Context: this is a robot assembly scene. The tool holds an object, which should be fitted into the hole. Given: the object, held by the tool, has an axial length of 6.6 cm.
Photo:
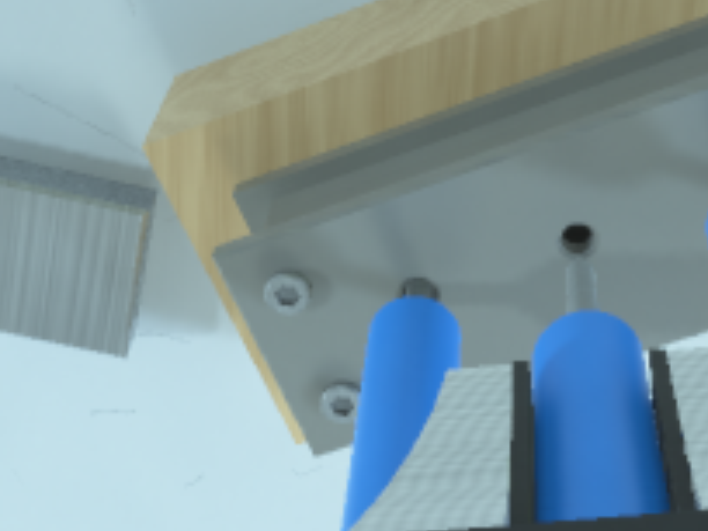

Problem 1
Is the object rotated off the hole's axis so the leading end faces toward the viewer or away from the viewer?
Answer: Away

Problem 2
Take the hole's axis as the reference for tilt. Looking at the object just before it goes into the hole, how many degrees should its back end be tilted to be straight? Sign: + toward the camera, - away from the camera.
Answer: -7°

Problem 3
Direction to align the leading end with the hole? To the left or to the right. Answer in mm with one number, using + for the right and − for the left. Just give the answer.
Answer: 0.1

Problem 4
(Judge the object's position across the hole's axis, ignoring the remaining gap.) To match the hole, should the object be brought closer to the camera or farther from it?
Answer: Farther

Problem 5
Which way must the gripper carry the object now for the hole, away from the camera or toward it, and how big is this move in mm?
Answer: Away from the camera, 3.1 mm.
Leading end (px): (578, 258)
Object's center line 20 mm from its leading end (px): (586, 350)
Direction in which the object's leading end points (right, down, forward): [0.03, -0.40, 0.92]
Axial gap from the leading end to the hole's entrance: 9.5 mm
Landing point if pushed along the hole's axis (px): (574, 210)
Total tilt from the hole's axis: 7°
